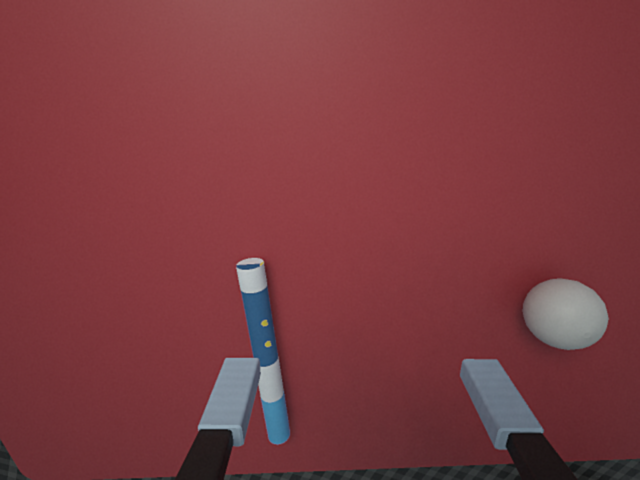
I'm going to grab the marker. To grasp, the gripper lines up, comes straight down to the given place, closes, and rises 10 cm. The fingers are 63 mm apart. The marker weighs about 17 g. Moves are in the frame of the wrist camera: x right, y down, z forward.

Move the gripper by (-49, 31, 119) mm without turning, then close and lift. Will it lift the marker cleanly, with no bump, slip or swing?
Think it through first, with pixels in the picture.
Open fingertips: (217, 347) and (312, 347)
Their height above the table: 6 mm
Way in: clear.
The fingers overlap it by 10 mm from their tips.
Width at the pads: 15 mm
Once gripped, the pads press on it head-on.
Weight: about 17 g
Center of mass: (266, 359), 8 mm horizontally from the middle of where it's gripped
The pads can hold that.
Answer: Yes
